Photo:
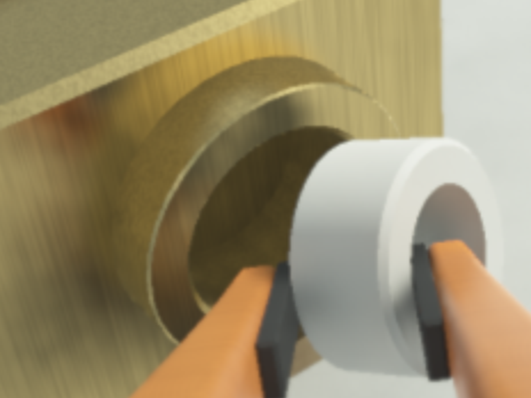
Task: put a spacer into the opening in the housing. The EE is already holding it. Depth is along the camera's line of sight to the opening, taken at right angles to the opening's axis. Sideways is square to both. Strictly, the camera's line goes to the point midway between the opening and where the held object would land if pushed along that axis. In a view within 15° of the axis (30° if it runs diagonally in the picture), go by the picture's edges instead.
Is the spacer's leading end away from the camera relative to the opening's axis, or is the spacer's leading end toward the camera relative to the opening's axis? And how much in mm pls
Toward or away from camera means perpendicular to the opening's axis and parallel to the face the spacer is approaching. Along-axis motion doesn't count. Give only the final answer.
toward, 5.0 mm
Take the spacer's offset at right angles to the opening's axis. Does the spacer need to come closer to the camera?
No.
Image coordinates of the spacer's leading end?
[360, 256]
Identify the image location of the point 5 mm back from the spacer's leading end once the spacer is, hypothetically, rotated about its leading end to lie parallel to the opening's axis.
[383, 275]
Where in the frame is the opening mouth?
[286, 230]
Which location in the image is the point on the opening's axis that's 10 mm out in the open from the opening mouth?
[327, 264]
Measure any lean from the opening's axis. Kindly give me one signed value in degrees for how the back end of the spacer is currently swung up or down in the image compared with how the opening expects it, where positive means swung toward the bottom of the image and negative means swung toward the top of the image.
-30°
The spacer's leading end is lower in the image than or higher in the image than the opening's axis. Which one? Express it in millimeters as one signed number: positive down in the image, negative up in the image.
-3.7
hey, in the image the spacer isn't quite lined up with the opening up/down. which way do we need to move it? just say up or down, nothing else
down
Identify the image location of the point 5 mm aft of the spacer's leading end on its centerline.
[391, 257]
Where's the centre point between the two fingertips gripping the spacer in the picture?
[354, 276]
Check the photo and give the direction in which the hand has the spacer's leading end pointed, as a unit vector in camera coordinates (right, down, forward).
[-0.83, -0.04, 0.56]
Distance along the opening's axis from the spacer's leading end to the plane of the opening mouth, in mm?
17.7 mm
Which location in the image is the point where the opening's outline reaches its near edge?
[224, 182]
